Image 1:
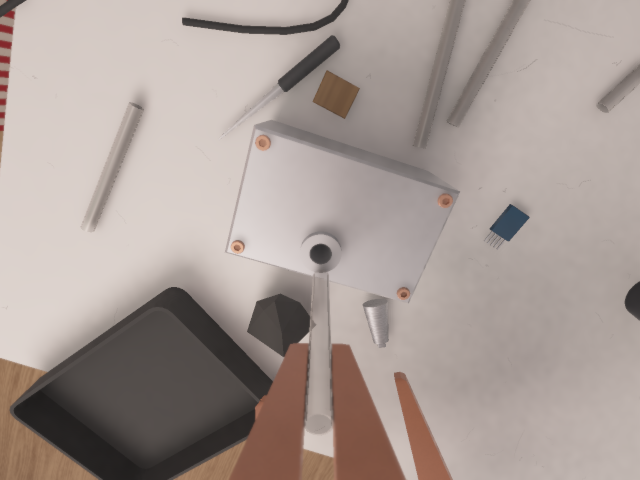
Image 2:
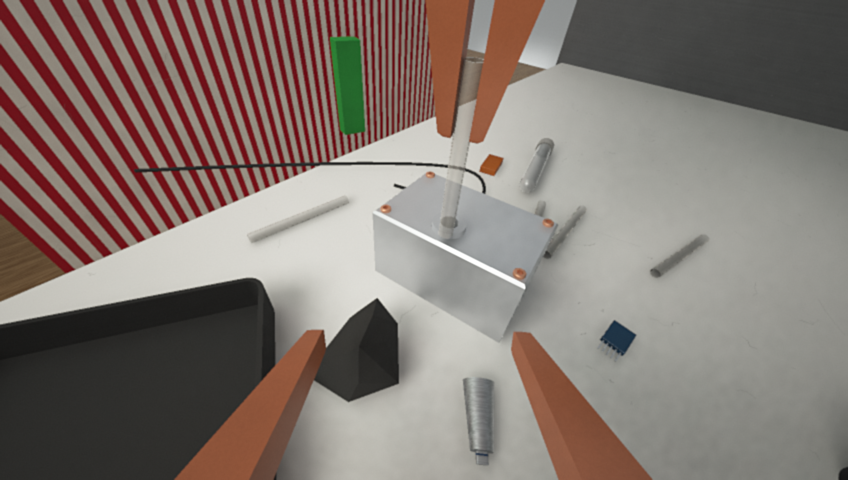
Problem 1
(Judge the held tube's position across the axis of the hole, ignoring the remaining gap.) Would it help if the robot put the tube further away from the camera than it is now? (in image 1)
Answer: No
